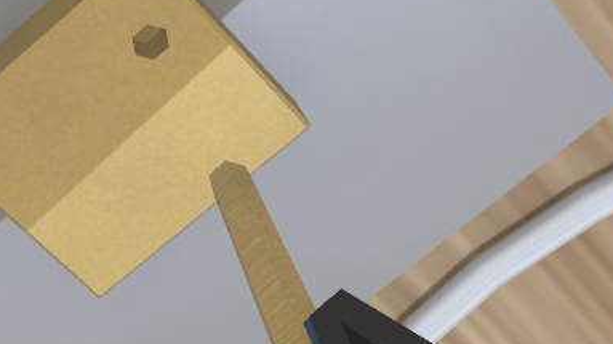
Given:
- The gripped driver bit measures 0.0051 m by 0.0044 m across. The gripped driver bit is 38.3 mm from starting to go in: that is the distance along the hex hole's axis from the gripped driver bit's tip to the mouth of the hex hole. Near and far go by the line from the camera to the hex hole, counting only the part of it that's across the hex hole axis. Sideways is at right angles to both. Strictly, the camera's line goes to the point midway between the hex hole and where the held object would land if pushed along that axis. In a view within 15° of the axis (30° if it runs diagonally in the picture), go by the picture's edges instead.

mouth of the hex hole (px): (150, 42)
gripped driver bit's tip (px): (229, 179)
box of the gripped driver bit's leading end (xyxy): [209, 160, 249, 199]
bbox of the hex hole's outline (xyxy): [132, 24, 168, 59]
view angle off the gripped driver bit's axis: 19°
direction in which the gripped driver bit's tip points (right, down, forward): [0.00, -0.23, 0.97]
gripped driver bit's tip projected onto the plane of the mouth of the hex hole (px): (163, 50)
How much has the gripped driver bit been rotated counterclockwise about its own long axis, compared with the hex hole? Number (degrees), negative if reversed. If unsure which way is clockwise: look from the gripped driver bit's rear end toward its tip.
3
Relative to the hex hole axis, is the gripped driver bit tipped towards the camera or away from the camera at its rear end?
towards
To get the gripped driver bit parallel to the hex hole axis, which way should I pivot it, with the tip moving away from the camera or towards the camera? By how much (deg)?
towards, 14°
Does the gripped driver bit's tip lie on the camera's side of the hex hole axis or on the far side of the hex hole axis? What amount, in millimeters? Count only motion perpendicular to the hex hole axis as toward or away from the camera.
far side, 2 mm
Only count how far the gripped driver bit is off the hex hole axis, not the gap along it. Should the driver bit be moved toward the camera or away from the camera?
toward the camera
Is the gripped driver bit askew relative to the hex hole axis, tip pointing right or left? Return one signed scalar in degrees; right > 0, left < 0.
1
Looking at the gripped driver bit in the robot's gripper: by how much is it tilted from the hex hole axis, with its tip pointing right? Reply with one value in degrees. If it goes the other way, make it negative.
1
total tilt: 14°
